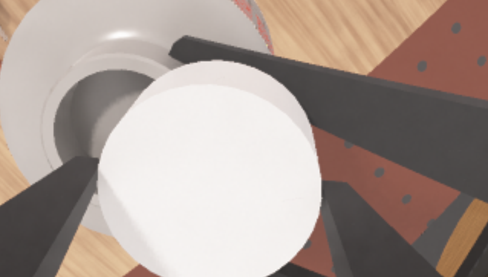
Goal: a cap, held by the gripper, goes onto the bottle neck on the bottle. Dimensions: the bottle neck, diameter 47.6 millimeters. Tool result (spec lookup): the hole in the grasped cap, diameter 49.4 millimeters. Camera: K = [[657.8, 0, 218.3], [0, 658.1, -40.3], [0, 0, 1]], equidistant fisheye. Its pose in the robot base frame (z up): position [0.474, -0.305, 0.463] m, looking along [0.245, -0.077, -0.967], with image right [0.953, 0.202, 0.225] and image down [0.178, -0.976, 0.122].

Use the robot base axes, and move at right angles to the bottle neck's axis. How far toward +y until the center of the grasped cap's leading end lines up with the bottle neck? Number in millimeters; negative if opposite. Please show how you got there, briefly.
Move to the right ≈ -26.3 mm, along [0.96, -0.11, 0.27]
Move away from the viewer ≈ 4.5 mm, along [-0.11, -0.99, -0.03]
y: -26.3 × -0.11 + 4.5 × -0.99 = -1.6 mm
Final answer: -1.6
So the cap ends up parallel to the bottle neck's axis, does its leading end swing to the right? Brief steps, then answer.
Leading end at (217, 154)
20 mm back along its center line: (210, 182)
If it were straight, that would be at (213, 183)
The difference has a component of 3.6 px to the left
At about 4.12 px/mm, that's 3.6 / 4.12 = 0.9 mm
Its rear end leans asin(0.9 / 20) = 3° that way, so its leading end points to the right
Final answer: no
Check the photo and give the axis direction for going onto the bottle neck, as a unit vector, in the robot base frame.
[0.27, 0.00, -0.96]
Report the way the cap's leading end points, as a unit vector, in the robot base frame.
[0.31, -0.01, -0.95]
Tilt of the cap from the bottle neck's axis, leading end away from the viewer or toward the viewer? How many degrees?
0°
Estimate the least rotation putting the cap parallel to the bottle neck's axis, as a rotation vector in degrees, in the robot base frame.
[0, 2, 0]
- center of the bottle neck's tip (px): (121, 137)
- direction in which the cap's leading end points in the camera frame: [0.08, -0.05, 1.00]
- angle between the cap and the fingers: 3°
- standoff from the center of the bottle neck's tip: 1.3 mm
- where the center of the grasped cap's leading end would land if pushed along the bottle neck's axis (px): (217, 153)
